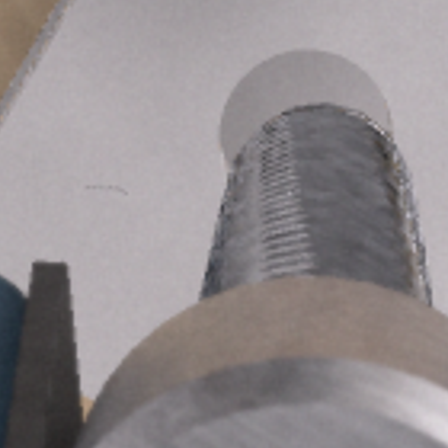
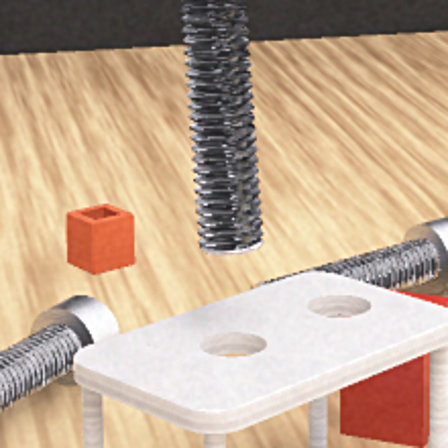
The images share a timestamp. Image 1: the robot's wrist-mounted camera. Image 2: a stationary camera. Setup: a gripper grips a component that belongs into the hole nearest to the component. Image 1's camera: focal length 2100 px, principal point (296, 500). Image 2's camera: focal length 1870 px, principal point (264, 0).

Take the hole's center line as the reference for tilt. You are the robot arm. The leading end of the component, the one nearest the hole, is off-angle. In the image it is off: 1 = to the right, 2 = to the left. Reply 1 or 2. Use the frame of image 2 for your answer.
1
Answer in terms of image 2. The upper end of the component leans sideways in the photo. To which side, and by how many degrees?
Left, 3°
